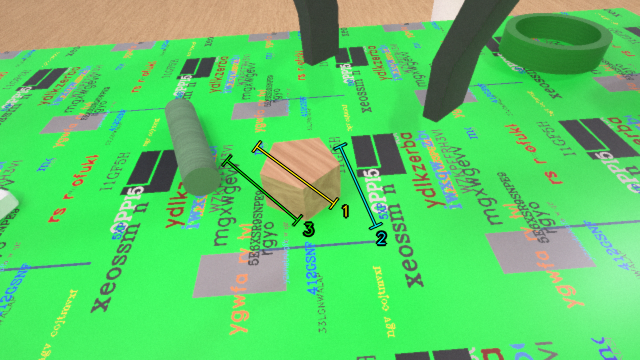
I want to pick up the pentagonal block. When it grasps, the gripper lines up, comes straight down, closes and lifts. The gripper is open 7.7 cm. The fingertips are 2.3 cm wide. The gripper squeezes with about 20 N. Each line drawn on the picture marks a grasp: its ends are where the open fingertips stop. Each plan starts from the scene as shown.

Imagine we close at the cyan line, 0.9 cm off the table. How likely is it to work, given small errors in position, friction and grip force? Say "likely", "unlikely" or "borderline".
unlikely

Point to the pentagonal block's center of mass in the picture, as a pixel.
[301, 177]

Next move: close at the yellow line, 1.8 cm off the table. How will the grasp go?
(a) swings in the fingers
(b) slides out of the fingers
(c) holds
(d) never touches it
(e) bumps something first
c
